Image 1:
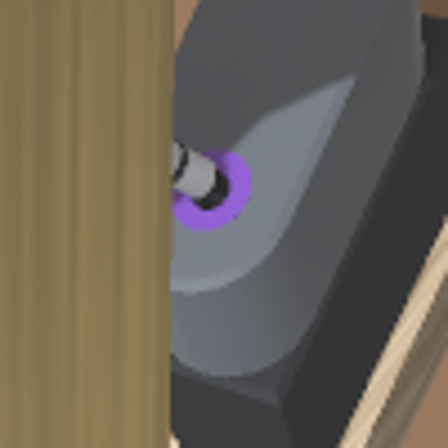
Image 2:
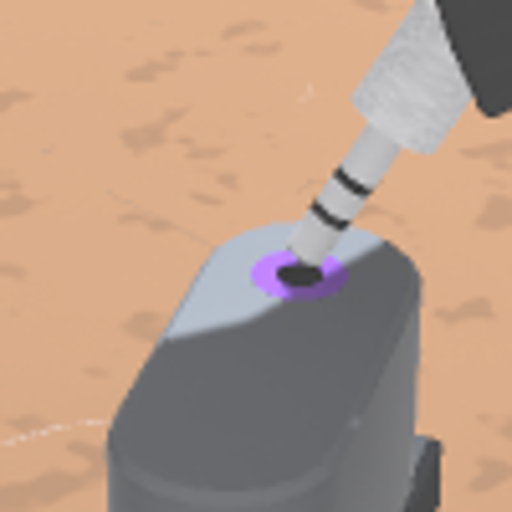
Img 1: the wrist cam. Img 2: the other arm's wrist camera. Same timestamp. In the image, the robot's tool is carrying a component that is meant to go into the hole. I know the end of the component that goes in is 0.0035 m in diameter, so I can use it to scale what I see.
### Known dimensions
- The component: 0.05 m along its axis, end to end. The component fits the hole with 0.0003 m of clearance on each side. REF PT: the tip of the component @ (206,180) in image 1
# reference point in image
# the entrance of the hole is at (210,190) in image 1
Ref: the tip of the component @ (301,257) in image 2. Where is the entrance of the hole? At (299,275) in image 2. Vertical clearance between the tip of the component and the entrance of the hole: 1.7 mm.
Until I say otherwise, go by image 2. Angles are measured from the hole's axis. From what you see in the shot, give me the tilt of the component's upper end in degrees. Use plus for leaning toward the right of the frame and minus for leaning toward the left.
31°

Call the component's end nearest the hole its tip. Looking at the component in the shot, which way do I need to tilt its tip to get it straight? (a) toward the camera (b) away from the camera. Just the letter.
b

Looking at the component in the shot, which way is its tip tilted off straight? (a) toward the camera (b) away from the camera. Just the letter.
a
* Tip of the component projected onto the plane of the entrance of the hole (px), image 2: (300,275)
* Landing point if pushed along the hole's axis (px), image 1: (209,190)

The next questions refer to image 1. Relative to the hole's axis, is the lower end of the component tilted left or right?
Right

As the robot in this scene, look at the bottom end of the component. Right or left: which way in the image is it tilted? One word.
right
